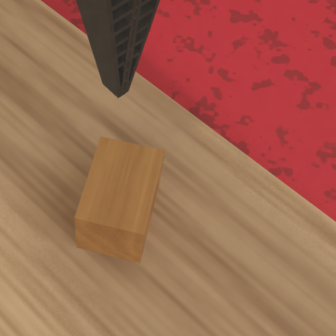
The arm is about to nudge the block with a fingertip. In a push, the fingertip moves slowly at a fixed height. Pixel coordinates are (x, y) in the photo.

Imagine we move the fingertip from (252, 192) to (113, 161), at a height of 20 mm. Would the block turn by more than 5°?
Yes.

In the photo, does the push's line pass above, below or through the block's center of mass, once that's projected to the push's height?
Above it

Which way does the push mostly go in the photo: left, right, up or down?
left
